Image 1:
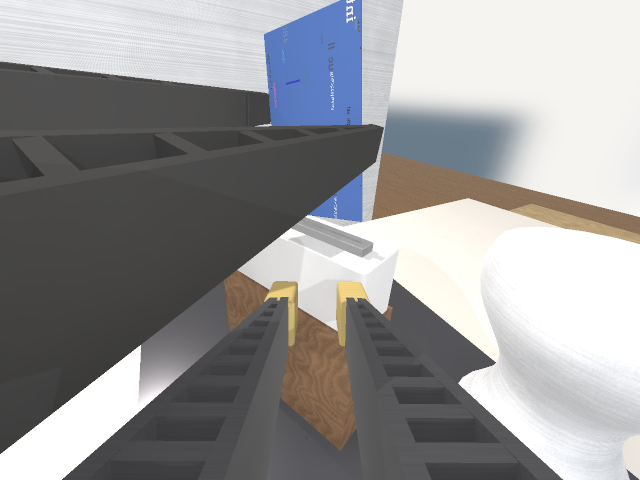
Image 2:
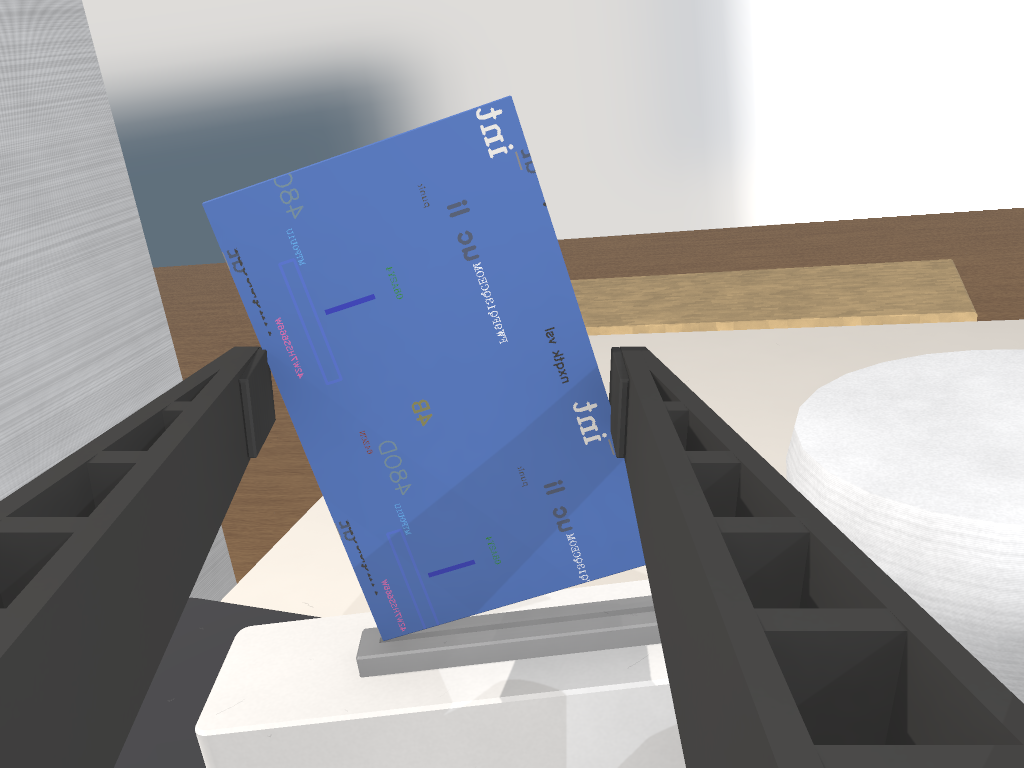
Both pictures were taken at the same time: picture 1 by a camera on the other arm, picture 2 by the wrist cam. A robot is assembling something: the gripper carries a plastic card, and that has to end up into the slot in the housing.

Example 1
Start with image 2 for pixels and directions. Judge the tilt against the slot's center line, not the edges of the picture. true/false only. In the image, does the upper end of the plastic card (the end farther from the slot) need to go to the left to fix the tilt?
false

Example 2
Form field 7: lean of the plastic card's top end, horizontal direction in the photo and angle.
Left, 11°

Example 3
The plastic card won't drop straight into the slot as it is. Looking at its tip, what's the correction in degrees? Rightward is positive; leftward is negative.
-11°

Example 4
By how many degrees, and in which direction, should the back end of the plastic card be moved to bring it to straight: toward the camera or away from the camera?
5°, toward the camera
